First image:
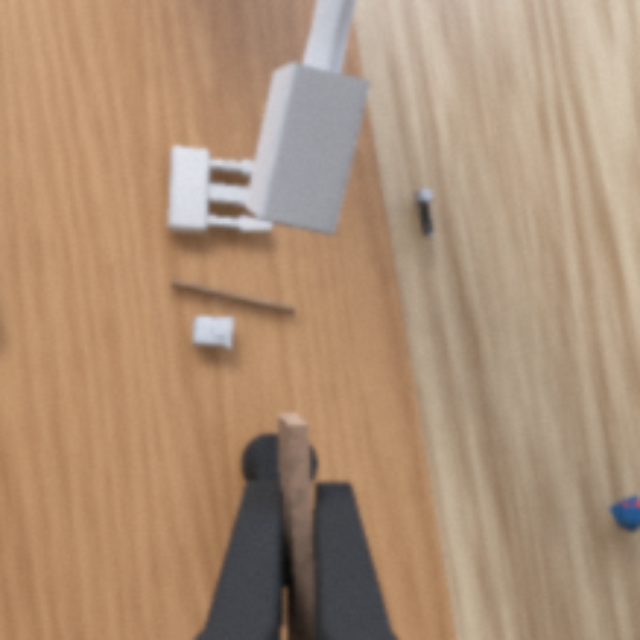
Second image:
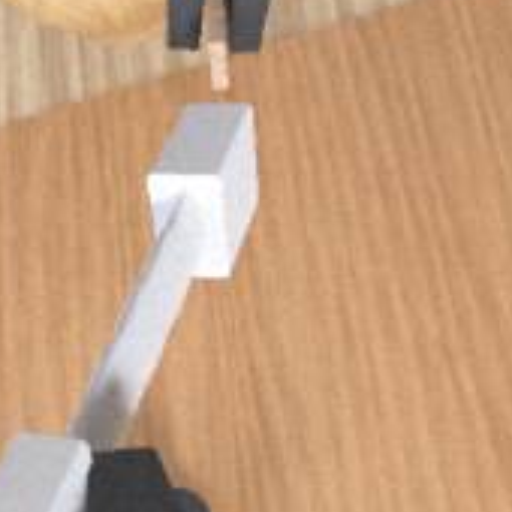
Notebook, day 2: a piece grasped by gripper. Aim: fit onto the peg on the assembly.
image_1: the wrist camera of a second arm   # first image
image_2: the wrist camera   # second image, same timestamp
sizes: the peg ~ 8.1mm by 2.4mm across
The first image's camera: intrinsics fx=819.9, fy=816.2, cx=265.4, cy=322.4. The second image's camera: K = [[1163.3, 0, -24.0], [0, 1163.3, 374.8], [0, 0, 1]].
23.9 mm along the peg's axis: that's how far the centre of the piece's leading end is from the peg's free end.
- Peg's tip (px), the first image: (292, 419)
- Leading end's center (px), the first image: (286, 221)
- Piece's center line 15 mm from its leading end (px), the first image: (316, 90)
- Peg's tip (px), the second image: (218, 66)
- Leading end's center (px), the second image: (222, 153)
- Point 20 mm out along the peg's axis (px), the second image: (220, 159)
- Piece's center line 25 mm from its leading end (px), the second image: (170, 269)
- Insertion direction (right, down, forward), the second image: [0.12, -0.78, 0.61]
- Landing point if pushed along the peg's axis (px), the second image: (219, 39)
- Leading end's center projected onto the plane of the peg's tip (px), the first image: (294, 425)

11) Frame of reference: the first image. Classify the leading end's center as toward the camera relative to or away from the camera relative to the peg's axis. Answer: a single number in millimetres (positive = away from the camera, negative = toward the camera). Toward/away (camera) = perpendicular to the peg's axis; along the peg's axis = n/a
-4.5

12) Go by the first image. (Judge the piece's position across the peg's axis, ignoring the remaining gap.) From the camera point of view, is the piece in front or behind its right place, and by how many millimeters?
In front, 4.5 mm

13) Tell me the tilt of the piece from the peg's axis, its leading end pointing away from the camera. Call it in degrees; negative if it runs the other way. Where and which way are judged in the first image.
8

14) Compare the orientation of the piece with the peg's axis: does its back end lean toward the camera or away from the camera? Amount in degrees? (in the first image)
8° toward

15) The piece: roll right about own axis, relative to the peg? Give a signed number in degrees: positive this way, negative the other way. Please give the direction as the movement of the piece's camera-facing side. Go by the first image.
0

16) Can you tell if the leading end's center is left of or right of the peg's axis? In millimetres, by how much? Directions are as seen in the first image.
0.2 mm right

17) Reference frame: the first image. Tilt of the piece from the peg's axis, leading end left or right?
Left

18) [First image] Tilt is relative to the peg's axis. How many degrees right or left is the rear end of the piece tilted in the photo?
15° right.
